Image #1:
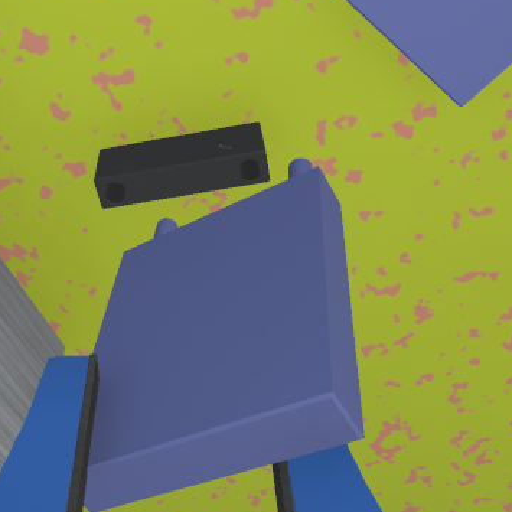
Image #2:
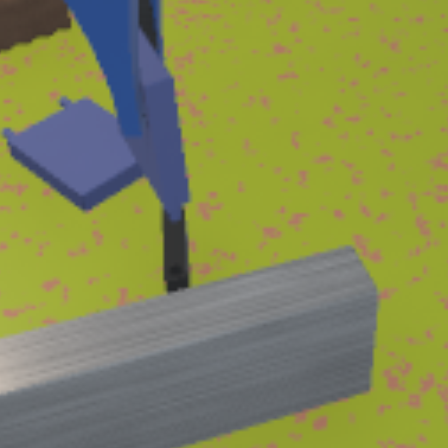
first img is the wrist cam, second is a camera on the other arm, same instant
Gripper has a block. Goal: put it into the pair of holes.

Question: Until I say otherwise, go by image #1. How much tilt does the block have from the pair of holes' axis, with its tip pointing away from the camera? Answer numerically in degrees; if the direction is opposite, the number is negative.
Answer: -1
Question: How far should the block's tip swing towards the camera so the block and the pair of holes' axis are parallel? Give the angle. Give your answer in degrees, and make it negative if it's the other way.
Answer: -1
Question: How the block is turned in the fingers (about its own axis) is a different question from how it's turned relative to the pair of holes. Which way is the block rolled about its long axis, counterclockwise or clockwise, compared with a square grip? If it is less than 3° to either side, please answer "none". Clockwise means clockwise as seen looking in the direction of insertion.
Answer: Counterclockwise
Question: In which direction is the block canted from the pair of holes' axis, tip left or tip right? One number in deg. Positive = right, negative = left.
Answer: 7
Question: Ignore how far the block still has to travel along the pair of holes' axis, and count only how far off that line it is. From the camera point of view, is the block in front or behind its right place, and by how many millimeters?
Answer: In front, 4 mm
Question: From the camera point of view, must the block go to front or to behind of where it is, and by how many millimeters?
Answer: To behind, 4 mm
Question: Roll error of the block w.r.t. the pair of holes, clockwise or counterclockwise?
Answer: Counterclockwise
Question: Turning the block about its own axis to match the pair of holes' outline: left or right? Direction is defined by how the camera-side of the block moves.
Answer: Right
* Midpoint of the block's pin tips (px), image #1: x=231, y=196
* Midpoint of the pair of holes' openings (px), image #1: x=181, y=181
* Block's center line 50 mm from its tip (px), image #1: x=205, y=411
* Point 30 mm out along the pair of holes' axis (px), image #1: x=182, y=272
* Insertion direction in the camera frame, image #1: [0.00, -0.56, 0.83]
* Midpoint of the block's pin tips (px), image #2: x=158, y=188
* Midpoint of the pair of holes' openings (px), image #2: x=174, y=240
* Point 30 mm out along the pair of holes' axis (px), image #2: x=162, y=167
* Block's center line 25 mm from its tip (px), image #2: x=147, y=130
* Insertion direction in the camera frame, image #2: [0.04, 0.66, 0.75]
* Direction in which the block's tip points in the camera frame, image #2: [0.04, 0.56, 0.83]
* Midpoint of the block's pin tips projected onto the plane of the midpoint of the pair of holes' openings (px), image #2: x=163, y=221
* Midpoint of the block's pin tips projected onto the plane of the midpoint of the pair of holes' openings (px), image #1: x=227, y=159
